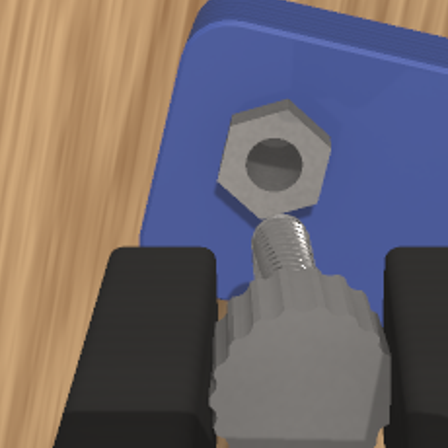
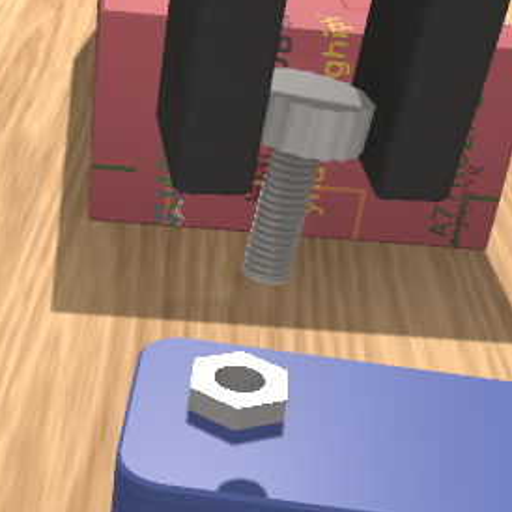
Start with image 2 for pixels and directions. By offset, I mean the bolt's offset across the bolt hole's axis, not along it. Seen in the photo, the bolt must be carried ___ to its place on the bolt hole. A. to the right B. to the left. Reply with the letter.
B

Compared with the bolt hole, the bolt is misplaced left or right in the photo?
Right

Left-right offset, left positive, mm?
-1.1 mm

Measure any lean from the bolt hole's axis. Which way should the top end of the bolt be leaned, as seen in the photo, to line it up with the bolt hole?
Left

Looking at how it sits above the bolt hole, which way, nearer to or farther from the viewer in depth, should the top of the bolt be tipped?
Toward the viewer

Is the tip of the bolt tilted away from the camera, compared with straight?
No
